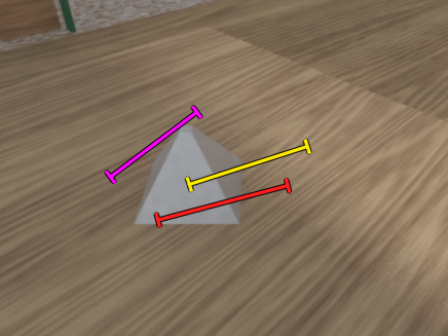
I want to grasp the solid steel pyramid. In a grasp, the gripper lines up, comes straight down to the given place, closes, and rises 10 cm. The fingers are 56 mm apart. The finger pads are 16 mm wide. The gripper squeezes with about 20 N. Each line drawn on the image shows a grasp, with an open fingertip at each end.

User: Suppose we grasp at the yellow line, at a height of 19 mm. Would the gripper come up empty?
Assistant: Yes.
